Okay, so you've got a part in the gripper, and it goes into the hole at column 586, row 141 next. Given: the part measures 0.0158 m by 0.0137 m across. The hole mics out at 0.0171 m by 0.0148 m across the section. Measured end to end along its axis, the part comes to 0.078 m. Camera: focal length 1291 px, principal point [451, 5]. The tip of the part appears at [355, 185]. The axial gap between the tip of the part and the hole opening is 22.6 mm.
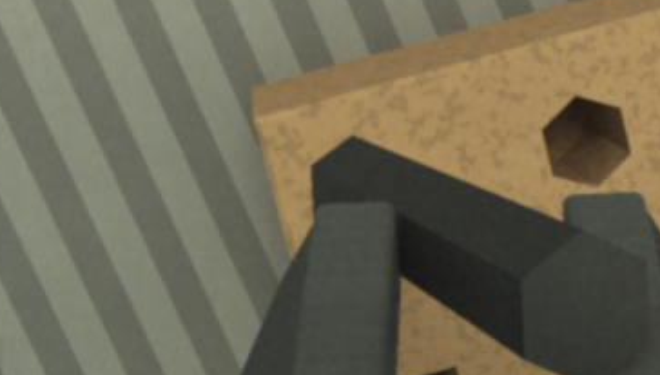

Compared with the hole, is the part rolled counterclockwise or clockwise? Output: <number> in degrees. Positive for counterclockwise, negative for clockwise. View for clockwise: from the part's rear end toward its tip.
-12
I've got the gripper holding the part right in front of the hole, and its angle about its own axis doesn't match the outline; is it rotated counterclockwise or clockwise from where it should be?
It's rotated 12° clockwise from where it should be.
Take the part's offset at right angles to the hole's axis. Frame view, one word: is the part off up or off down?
down
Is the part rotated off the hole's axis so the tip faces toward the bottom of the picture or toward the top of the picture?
Down
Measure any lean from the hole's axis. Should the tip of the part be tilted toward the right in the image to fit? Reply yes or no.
yes
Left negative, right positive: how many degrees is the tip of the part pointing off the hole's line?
-12°
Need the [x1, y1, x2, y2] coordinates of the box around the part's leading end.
[310, 137, 398, 234]
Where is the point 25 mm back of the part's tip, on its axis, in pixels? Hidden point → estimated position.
[408, 214]
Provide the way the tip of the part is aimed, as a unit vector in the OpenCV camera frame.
[-0.36, -0.02, 0.93]
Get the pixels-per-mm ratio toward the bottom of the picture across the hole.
5.6
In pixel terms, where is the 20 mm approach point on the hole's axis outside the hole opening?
[619, 162]
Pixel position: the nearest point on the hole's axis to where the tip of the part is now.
[624, 165]
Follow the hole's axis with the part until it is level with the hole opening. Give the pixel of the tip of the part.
[343, 159]
